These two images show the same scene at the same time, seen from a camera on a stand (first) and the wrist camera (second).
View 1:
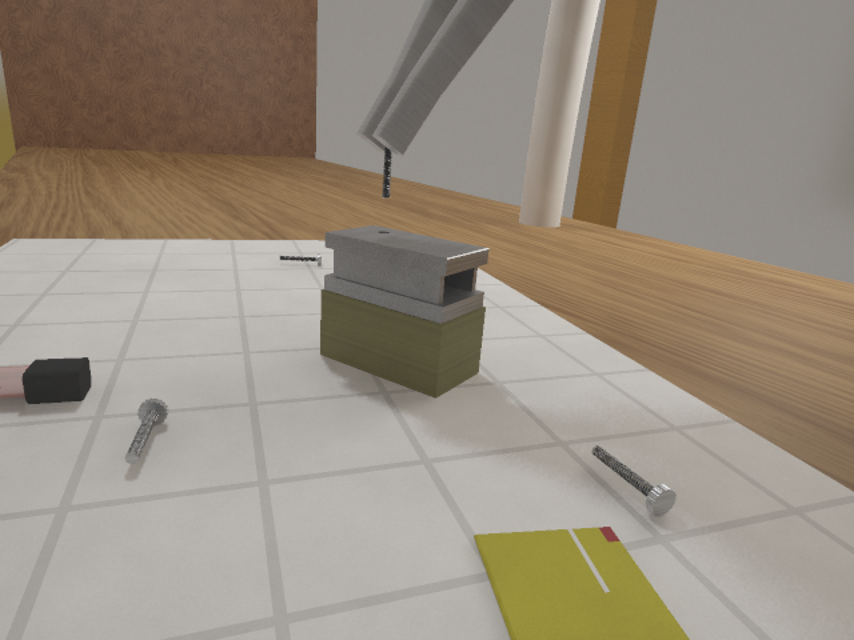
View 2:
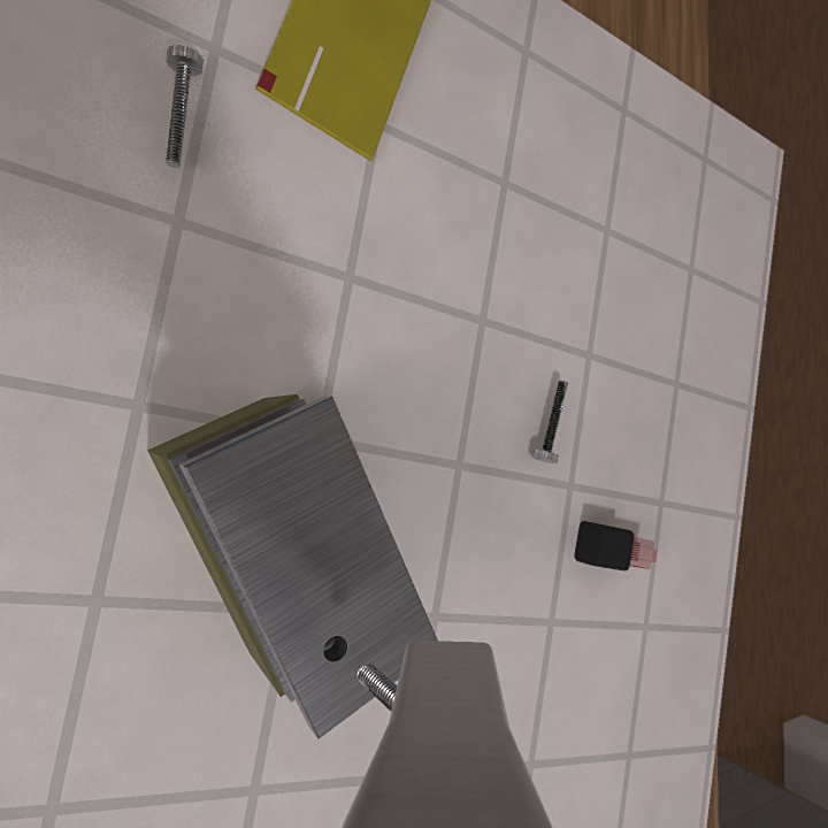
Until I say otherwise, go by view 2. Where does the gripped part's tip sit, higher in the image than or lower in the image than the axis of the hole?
higher
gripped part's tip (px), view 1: (385,197)
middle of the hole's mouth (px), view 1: (383,232)
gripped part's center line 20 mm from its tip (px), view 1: (388,151)
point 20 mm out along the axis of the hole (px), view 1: (385,188)
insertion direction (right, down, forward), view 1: [-0.07, 0.94, 0.32]
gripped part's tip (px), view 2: (365,672)
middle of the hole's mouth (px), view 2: (335,648)
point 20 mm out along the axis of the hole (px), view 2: (374,684)
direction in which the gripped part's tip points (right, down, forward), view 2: [-0.48, 0.01, 0.88]
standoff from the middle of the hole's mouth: 15.9 mm
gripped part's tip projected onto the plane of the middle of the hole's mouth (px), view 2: (335,645)
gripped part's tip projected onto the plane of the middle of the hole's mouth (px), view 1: (384,232)
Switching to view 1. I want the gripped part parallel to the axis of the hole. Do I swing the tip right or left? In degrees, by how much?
0°
